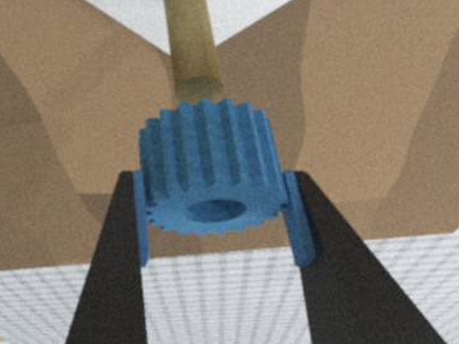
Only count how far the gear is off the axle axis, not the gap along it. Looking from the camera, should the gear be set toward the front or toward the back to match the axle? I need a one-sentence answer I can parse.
It should be set toward the front.
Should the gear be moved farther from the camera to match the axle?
No
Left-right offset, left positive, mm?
1 mm
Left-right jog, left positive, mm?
-1 mm
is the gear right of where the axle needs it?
no
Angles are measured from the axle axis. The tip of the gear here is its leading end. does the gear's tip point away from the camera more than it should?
no
